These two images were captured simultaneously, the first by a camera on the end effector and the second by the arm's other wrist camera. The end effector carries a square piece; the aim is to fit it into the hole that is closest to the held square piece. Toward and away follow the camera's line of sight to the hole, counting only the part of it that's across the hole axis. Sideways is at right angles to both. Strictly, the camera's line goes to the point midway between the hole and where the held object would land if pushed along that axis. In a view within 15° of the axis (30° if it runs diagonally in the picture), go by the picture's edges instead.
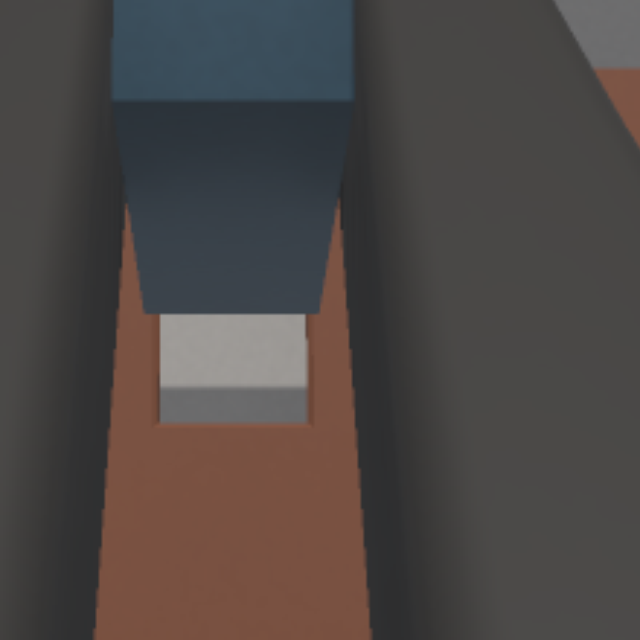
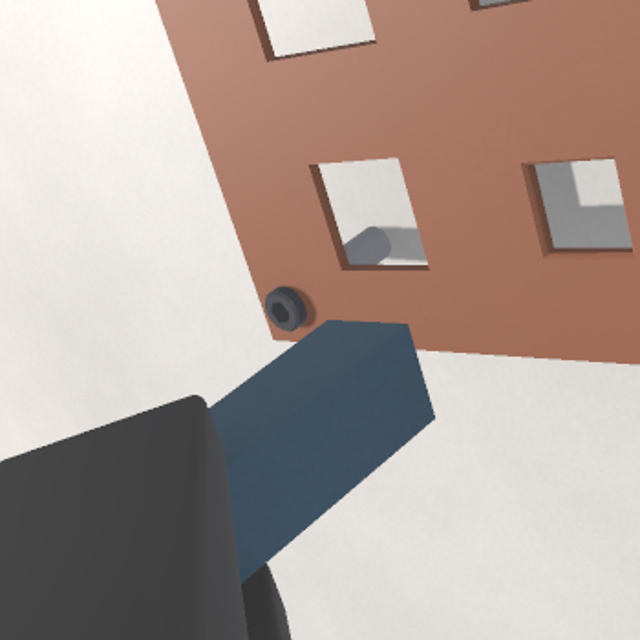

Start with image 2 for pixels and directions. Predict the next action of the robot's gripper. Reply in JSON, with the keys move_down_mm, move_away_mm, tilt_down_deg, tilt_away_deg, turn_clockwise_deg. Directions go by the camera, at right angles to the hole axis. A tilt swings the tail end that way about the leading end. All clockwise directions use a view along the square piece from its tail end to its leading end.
{"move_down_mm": -0.1, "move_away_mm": 0.0, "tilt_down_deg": 0, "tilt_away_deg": 0, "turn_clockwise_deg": 0}
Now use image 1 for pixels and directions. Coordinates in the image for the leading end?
(231, 229)
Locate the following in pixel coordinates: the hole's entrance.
(233, 347)
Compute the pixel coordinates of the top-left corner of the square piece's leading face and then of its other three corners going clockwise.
(146, 146), (316, 146), (318, 314), (144, 314)
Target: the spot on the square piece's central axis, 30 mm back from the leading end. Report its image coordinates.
(232, 59)
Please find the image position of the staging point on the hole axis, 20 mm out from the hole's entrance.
(233, 281)
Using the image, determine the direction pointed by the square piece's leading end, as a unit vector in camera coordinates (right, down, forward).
[0.00, 0.35, 0.94]
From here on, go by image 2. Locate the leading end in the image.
(380, 368)
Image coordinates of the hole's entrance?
(577, 209)
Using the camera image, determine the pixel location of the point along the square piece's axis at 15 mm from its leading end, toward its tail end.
(272, 454)
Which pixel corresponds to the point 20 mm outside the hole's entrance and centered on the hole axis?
(462, 301)
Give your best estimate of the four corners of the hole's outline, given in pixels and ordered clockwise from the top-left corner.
(525, 166), (611, 160), (631, 254), (545, 254)
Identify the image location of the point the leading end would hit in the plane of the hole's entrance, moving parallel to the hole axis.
(577, 210)
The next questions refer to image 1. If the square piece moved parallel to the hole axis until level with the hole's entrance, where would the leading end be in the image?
(231, 348)
